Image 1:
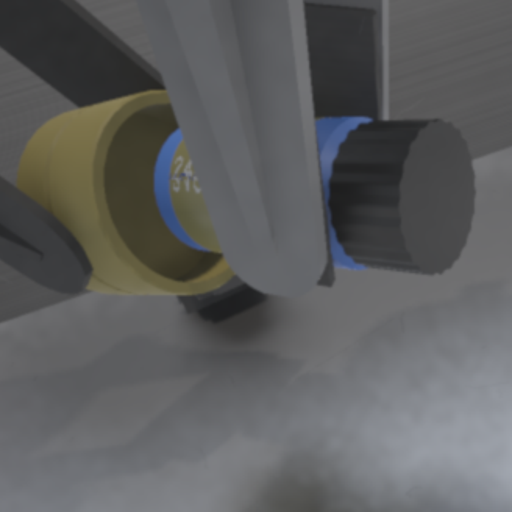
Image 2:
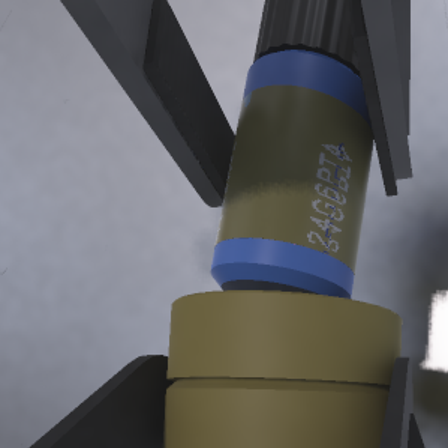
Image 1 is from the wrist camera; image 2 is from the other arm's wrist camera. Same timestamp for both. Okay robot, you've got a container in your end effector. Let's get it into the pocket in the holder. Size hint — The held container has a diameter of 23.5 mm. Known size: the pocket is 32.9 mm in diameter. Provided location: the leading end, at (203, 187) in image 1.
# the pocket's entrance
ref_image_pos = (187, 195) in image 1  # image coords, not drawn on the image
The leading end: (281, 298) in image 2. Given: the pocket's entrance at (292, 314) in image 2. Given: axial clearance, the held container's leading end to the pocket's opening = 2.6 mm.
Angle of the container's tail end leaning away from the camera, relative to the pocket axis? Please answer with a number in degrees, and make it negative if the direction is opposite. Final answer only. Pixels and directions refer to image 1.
-2
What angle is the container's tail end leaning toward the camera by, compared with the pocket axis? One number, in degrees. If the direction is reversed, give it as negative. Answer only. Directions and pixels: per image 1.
2
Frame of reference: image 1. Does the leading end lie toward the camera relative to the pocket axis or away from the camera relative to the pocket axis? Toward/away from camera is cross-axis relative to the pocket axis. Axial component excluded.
away
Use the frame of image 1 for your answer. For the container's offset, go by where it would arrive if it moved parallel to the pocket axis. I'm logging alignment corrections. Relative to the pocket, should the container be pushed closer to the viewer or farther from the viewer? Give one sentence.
It should be pushed closer to the viewer.
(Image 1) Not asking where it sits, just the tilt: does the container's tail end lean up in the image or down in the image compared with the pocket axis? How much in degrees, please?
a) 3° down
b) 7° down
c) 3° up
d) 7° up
b
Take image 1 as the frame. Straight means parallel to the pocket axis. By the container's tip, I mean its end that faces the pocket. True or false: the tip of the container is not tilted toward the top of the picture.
False
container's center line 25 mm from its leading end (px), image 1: (303, 192)
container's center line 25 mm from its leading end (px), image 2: (303, 163)
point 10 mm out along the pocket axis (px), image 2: (295, 256)
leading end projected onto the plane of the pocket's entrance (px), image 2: (280, 313)
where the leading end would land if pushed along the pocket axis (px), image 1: (193, 188)
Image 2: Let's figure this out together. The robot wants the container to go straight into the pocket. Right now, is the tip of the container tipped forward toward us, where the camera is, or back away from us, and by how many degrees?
Forward toward us, 3 degrees.
